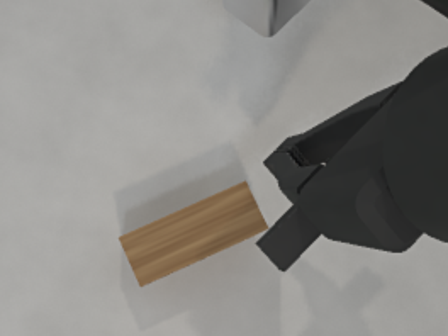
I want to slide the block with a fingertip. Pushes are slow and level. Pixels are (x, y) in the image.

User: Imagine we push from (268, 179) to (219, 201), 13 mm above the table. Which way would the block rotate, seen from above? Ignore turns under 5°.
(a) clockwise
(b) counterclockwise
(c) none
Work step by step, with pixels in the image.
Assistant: In the image, it goes mostly left.
The center of mass is at (190, 236).
The push's line passes above the center of mass.
Pushing left, above the center of mass, turns it counterclockwise.
Answer: b
